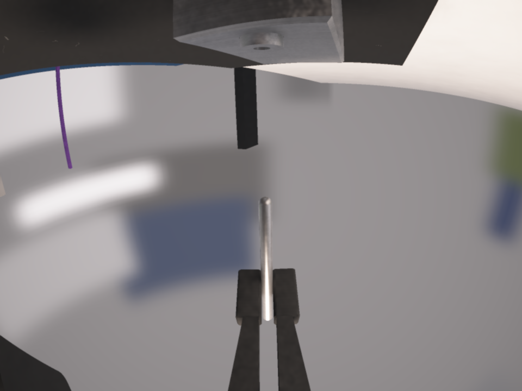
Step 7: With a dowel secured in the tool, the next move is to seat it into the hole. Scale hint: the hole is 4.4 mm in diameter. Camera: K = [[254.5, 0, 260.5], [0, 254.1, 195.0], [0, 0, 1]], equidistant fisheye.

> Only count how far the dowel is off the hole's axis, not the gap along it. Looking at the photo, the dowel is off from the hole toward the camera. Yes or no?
No
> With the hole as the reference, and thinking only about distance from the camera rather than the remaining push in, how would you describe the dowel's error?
Further from the camera than the target
